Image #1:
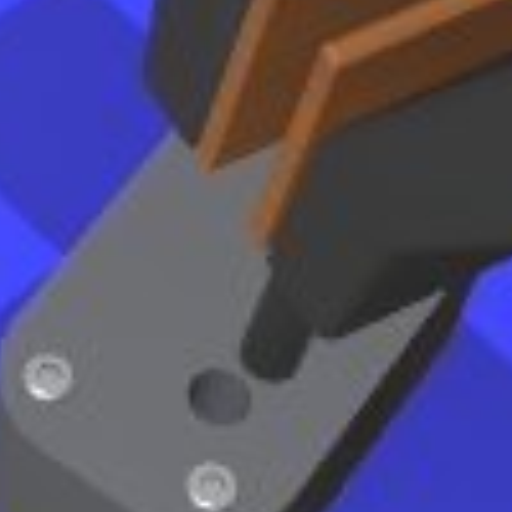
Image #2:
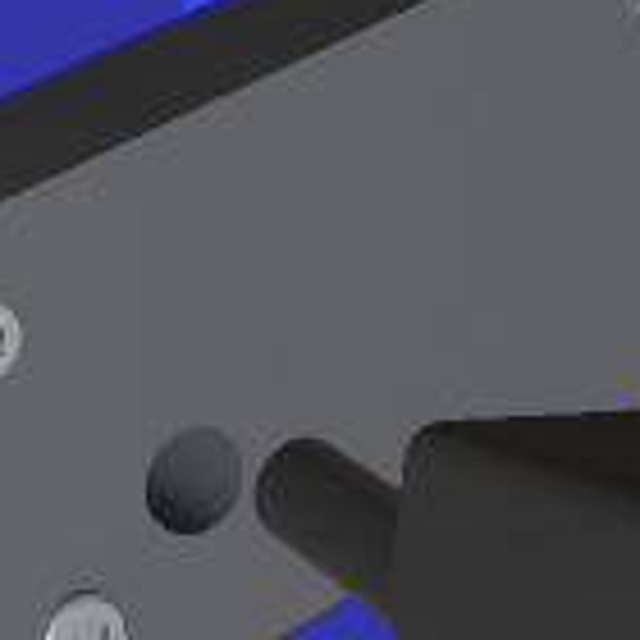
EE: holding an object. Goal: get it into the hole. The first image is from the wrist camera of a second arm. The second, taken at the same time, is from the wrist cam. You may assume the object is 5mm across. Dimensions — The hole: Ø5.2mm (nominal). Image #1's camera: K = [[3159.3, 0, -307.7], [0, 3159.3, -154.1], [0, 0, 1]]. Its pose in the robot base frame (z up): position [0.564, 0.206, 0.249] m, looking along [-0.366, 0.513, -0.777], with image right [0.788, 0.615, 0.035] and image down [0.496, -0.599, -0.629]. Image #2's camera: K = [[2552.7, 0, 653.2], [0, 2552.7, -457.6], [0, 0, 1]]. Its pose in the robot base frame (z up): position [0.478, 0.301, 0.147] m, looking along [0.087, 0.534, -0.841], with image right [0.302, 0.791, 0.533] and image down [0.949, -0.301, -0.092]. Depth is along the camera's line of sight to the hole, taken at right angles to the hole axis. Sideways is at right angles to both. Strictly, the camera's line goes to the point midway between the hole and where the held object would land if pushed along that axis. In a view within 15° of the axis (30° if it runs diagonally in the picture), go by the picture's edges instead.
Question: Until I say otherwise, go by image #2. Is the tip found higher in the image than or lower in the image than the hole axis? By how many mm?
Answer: higher, 2.1 mm

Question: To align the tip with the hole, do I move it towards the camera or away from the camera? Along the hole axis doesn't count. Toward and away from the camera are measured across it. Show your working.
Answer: Image #2: tip at [300, 488], hole at [194, 481]
Image #1: tip at [269, 354], hole at [219, 397]
Let g be the gap along the axis, d the offset away from image #2's camera, and s the offset downward in image #2
s ≈ -2.1 mm
In image #2 it looks 4.8 mm out along the axis: 0.44 g + 0.9 d + 0.02 s = 4.8
In image #1 it looks 2.7 mm across the axis (right is positive): 0.93 d + 0.36 s = 2.7
Solving: g = 3.4 mm, d = 3.7 mm
Final answer: towards

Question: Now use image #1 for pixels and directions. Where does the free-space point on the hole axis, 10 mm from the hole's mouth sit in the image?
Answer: [240, 335]

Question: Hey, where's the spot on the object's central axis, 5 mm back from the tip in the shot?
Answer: [282, 326]

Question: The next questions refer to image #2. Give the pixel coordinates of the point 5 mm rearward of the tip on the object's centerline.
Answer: [342, 517]

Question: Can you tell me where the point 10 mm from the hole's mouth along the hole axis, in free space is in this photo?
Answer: [275, 527]

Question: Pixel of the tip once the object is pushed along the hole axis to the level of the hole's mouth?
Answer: [271, 473]

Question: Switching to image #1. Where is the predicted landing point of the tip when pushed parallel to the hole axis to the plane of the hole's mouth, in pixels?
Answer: [262, 376]
